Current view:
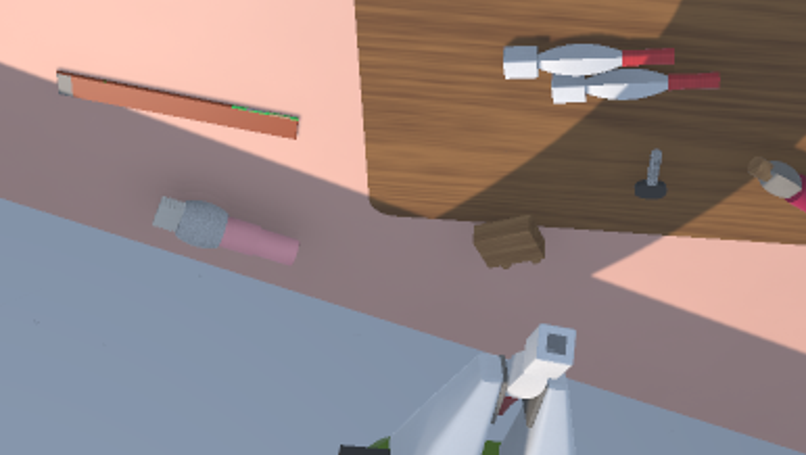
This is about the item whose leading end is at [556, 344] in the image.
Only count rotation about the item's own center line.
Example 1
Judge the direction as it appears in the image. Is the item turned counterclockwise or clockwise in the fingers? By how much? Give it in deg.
4° clockwise
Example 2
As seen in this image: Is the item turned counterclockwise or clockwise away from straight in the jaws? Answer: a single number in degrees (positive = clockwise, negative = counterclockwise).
4
